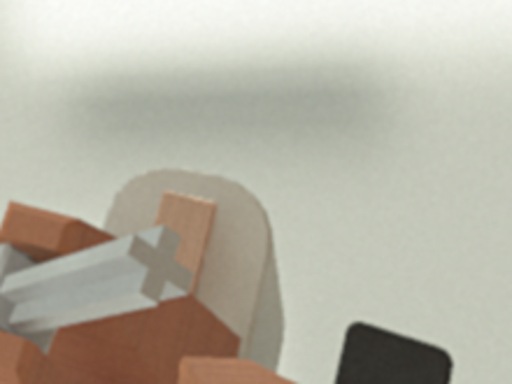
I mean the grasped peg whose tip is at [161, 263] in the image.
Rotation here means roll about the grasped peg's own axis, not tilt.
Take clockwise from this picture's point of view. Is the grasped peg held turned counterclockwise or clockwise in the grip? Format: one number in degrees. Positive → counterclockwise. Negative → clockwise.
-4

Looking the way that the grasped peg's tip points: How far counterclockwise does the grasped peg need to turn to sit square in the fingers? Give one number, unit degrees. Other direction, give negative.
-4
